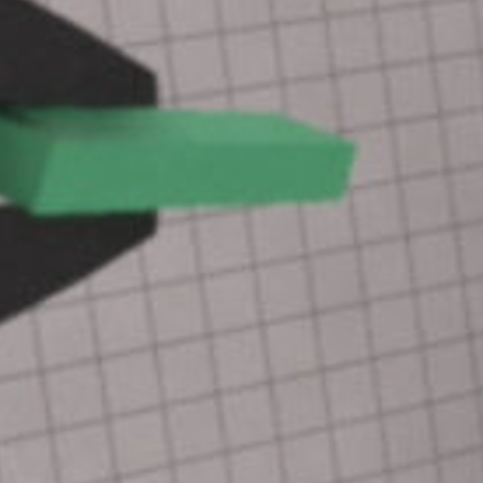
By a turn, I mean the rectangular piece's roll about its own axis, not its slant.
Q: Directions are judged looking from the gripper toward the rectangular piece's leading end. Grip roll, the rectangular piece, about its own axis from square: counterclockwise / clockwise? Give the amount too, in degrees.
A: clockwise, 19°

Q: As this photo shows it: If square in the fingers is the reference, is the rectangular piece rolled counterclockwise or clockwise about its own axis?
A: clockwise
